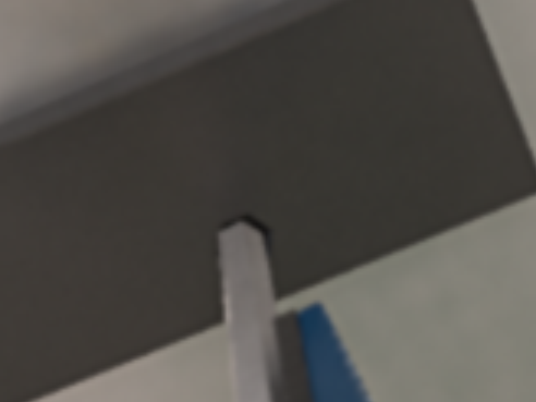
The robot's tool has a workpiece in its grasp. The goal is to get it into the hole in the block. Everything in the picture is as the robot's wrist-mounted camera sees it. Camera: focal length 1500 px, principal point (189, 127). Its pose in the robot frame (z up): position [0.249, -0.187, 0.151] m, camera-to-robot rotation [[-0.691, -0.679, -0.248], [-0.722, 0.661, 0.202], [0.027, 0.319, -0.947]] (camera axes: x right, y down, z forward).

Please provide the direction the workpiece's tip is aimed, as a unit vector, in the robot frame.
[-0.10, 0.07, -0.99]
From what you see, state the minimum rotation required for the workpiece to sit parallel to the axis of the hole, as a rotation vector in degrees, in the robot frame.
[-4, -6, 0]
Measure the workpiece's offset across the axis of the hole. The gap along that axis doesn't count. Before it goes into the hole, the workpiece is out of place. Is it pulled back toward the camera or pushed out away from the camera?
Pulled back
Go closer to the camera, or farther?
Farther.
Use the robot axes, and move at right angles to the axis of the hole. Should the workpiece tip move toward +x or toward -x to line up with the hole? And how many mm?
0.8 mm -x
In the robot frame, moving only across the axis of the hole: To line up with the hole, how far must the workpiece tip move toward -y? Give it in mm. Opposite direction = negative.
0.0
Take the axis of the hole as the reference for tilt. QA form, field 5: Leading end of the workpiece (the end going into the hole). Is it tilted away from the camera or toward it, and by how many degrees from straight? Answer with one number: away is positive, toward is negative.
7°
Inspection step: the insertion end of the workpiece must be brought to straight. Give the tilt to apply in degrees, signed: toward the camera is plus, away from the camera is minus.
7°
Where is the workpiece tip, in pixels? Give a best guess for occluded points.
(240, 243)
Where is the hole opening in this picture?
(244, 242)
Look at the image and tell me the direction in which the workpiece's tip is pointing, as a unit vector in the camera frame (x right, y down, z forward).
[-0.01, -0.21, 0.98]
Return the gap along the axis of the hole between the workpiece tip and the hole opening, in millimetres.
1.4
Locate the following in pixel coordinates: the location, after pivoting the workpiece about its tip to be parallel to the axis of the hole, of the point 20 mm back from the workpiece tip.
(251, 317)
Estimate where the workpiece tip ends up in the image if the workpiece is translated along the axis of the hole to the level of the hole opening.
(240, 238)
